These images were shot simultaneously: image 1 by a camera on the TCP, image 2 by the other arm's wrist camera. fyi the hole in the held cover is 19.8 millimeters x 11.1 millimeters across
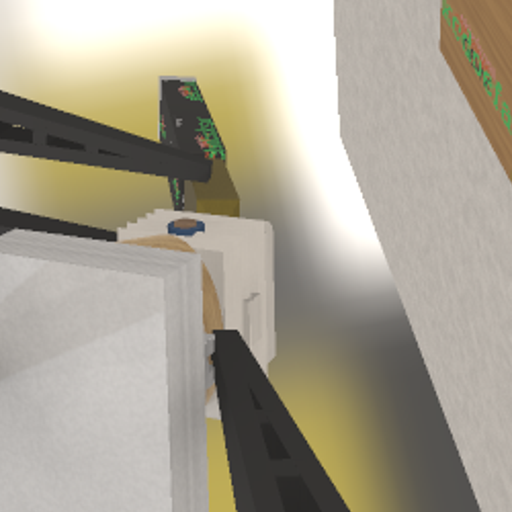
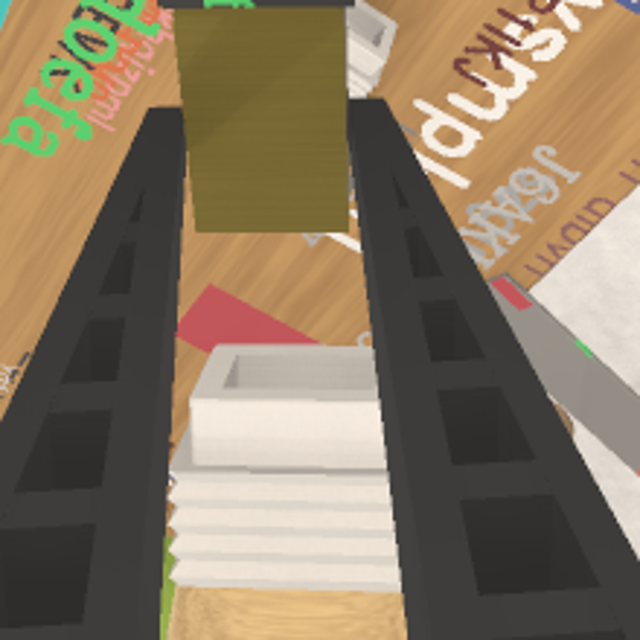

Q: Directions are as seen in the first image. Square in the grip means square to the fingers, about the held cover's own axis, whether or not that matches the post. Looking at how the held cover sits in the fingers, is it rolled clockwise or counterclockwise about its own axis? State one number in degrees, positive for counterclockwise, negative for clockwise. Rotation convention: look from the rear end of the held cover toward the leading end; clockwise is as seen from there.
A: 4
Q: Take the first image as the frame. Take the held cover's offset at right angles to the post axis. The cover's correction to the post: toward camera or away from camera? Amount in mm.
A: Away from camera, 2.6 mm.
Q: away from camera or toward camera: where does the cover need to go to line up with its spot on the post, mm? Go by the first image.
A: away from camera, 2.6 mm
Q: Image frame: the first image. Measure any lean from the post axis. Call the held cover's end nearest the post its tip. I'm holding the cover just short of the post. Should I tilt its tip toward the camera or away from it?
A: Toward the camera.
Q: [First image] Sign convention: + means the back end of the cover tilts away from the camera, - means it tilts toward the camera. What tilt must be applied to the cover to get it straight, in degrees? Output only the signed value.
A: +12
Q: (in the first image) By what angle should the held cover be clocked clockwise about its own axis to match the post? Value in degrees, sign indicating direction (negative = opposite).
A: 4
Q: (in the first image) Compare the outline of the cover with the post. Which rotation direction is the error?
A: Counterclockwise
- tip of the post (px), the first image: (218, 241)
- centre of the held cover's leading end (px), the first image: (230, 284)
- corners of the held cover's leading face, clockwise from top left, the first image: (185, 211), (273, 221), (276, 360), (189, 344)
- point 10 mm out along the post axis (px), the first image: (223, 258)
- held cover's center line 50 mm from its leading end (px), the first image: (88, 388)
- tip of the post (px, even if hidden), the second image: (275, 211)
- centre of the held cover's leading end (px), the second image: (302, 371)
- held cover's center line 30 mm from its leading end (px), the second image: (307, 594)
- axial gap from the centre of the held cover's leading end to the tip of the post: 30.2 mm
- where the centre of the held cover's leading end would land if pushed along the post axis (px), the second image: (294, 217)
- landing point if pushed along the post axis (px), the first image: (213, 231)
